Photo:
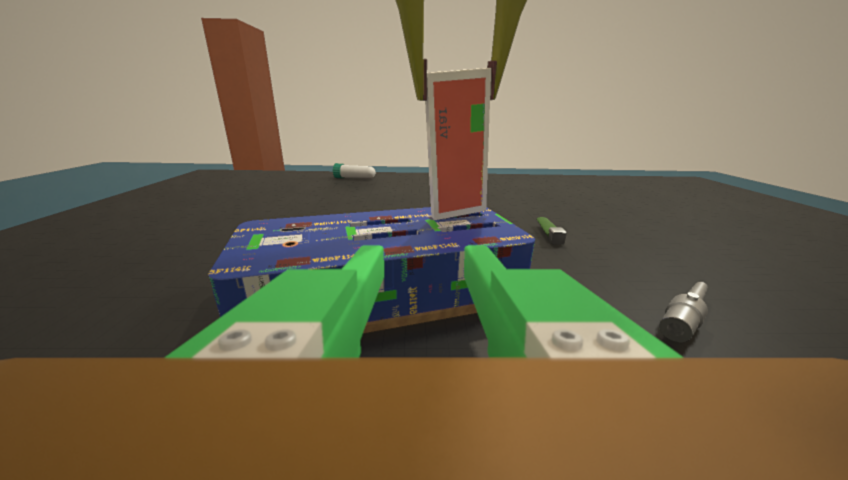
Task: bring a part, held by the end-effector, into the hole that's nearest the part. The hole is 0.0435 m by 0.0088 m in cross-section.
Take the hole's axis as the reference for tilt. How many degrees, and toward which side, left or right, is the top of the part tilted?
4 degrees, left

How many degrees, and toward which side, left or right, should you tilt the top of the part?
4 degrees, right

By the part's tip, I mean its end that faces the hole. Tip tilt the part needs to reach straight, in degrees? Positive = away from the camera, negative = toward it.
-6°

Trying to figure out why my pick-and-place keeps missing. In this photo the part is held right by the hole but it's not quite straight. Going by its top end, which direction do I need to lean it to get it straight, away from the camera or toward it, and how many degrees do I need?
Away from the camera, 6°

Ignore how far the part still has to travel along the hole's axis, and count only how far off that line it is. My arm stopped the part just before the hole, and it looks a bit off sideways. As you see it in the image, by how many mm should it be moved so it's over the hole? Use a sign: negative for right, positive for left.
+2 mm

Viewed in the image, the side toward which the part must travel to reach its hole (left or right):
Left
